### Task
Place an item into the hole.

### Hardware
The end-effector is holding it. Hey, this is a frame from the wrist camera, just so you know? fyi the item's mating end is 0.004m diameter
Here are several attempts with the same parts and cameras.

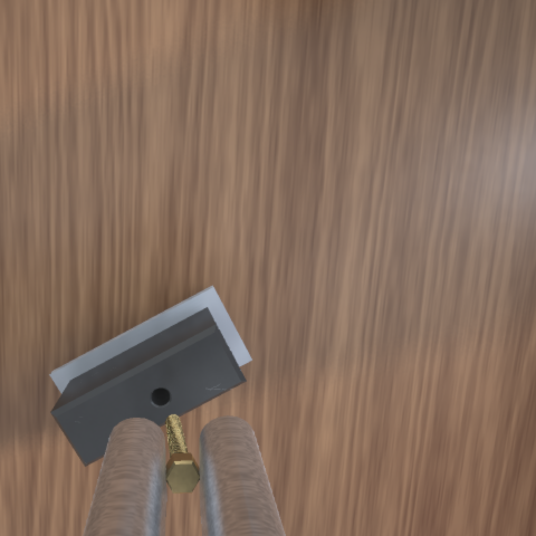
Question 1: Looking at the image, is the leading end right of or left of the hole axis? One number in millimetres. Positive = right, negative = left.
3

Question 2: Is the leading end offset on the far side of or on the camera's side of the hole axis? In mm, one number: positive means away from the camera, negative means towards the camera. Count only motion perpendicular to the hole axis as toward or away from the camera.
0

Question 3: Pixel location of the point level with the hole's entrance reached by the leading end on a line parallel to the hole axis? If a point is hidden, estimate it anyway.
(172, 397)

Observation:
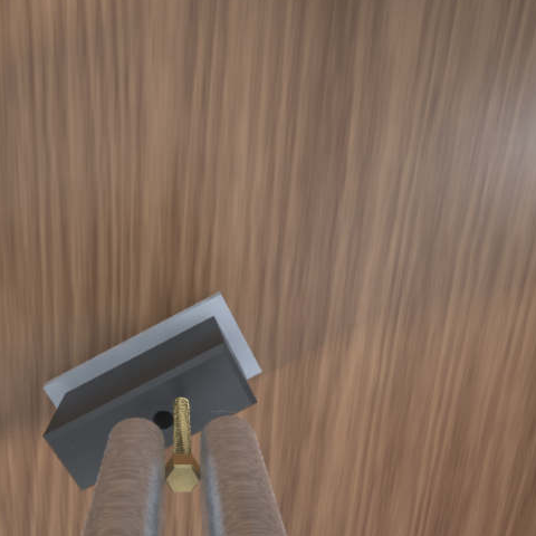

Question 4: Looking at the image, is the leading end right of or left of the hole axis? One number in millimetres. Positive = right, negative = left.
5

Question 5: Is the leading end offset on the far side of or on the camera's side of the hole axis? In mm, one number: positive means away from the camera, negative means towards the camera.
-7

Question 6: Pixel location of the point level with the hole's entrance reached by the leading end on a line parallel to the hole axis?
(181, 397)
